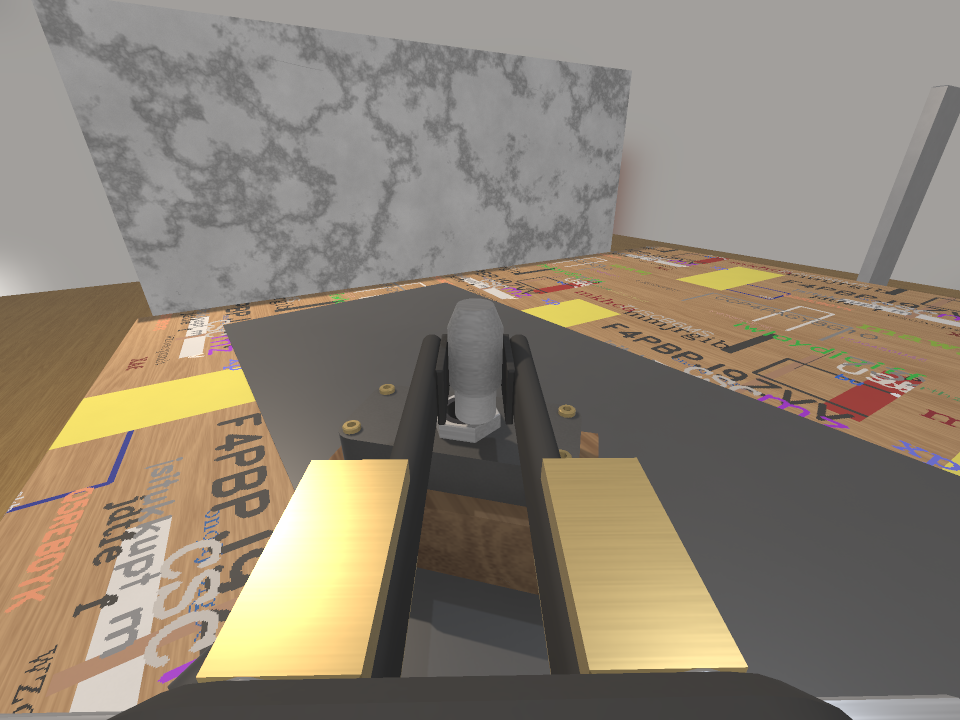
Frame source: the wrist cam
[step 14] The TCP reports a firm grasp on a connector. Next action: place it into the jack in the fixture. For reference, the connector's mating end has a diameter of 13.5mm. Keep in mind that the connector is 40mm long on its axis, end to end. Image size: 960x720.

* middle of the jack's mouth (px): [465, 409]
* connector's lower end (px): [475, 417]
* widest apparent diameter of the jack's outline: 39 px
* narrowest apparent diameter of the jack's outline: 21 px
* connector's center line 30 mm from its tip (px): [475, 335]
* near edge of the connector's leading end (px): [475, 425]
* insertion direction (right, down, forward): [0.01, 0.90, 0.43]
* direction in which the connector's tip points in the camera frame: [-0.01, 0.89, 0.45]
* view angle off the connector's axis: 55°
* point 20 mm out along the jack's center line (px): [464, 358]
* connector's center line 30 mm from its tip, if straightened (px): [473, 333]
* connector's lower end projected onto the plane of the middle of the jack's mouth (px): [475, 423]
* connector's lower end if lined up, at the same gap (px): [465, 403]
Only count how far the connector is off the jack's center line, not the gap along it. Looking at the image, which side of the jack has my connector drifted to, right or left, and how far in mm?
Right, 3.2 mm
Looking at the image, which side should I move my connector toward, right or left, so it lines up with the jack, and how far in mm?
Left, 3.2 mm
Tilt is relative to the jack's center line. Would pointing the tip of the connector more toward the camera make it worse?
No
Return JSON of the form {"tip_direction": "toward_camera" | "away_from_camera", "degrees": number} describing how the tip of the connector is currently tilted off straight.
{"tip_direction": "away_from_camera", "degrees": 2}
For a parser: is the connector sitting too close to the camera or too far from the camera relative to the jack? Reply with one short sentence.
It is too close to the camera.
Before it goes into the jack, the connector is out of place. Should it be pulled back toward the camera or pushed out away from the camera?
Pushed out
